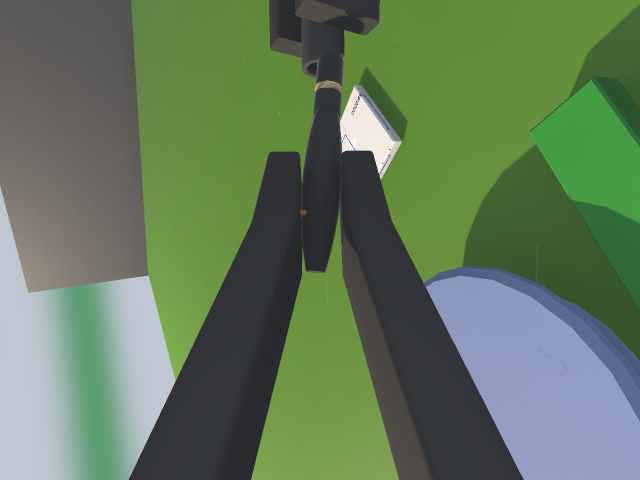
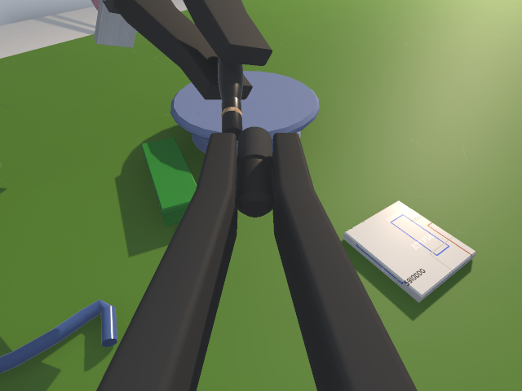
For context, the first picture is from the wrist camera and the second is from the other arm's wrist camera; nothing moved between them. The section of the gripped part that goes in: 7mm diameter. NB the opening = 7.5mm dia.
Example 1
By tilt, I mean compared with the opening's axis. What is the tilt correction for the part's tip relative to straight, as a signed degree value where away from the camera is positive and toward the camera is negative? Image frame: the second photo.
-7°
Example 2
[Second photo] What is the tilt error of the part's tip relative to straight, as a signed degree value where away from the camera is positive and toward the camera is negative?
+7°
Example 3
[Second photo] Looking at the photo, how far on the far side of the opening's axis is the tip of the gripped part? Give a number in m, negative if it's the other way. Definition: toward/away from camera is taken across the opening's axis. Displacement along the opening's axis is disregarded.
-0.0006
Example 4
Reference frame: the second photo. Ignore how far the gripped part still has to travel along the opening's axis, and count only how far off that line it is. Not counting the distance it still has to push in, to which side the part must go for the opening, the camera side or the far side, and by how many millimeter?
To the far side, 0.6 mm.
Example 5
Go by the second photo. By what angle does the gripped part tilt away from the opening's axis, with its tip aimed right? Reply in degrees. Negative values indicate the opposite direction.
+3
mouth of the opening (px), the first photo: (321, 69)
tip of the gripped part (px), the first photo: (330, 61)
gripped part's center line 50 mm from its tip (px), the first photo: (317, 249)
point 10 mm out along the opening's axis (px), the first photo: (321, 104)
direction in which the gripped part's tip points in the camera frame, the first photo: [0.07, -0.98, 0.19]
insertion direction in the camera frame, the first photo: [-0.01, -1.00, 0.09]
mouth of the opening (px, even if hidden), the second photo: (254, 139)
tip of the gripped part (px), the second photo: (232, 134)
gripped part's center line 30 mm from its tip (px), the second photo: (230, 77)
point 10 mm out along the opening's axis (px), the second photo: (254, 121)
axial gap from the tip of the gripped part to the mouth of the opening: 0.0014 m
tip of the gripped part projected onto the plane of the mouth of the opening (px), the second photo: (232, 137)
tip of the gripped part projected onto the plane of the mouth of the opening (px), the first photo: (330, 55)
